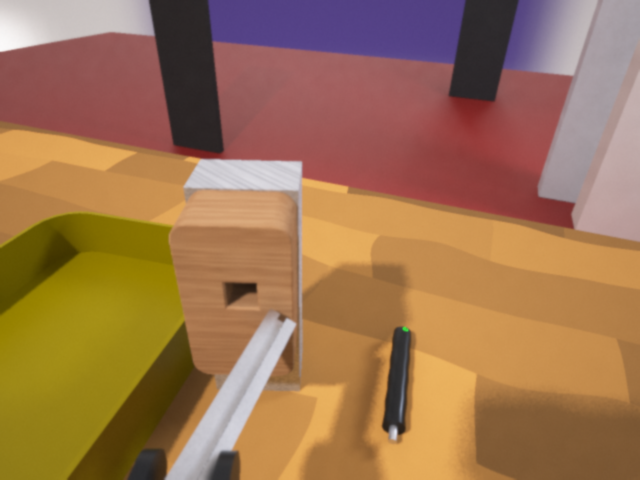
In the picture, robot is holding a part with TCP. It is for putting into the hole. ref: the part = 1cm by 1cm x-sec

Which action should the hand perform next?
Swing the part's rear end 16° to the right, pivoting on its tip. Twist it 25° anticlockwise, as seen from its rear end. Shift the part 13.6 mm to the left and 7.1 mm toward the viewer. Then push it straight in.
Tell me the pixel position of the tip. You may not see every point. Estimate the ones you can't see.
(277, 324)
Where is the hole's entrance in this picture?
(241, 296)
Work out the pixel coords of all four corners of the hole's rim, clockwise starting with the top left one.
(224, 283), (256, 284), (258, 308), (227, 307)
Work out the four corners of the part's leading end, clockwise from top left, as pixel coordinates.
(270, 308), (296, 323), (284, 340), (259, 325)
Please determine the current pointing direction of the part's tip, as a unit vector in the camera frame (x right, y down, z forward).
[0.29, -0.49, 0.82]
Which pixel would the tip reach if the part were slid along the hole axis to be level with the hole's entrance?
(278, 318)
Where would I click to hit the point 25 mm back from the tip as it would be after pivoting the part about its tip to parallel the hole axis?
(269, 385)
